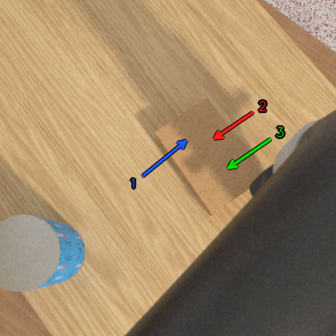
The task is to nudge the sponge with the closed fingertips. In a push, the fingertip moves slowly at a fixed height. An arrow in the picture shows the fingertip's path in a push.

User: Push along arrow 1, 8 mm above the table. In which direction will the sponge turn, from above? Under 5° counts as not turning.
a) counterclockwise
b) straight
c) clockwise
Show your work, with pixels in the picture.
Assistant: The push goes from (143, 175) to (185, 141).
In the picture, it goes mostly right.
The center of mass is at (208, 157).
The push's line passes above the center of mass.
Pushing right, above the center of mass, turns it clockwise.
Answer: c
